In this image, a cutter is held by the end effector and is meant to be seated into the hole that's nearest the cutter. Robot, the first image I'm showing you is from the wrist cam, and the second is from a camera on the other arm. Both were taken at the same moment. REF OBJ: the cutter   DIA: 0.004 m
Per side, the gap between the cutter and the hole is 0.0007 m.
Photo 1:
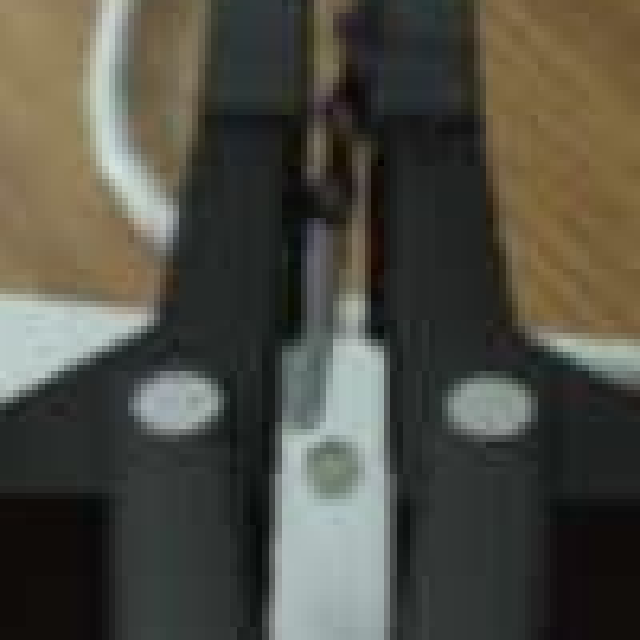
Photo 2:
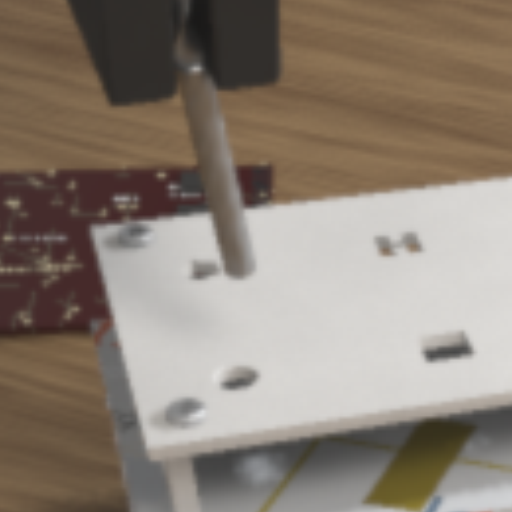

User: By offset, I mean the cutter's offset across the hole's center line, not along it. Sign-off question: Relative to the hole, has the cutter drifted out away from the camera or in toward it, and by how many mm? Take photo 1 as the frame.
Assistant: In toward the camera, 1.9 mm
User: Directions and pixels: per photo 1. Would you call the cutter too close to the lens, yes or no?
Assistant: Yes
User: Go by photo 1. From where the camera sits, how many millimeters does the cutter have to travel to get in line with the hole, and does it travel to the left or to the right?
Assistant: 3.1 mm, to the right
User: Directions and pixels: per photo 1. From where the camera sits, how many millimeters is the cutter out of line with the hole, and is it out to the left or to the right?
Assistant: 3.1 mm, to the left
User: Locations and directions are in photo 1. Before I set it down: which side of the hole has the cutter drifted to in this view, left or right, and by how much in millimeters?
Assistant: Left, 3.1 millimeters
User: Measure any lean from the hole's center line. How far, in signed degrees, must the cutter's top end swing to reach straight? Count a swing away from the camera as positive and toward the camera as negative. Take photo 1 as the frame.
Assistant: -4°
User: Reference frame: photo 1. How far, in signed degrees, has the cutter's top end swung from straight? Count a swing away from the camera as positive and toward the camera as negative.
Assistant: +4°
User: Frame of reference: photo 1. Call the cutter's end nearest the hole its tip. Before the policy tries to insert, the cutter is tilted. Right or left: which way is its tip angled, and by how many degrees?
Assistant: Left, 5 degrees
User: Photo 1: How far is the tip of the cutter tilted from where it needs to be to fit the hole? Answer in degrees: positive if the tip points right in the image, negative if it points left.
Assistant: -5°
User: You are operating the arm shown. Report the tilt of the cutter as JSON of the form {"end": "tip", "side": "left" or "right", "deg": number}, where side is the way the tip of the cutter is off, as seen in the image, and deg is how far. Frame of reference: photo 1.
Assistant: {"end": "tip", "side": "left", "deg": 5}
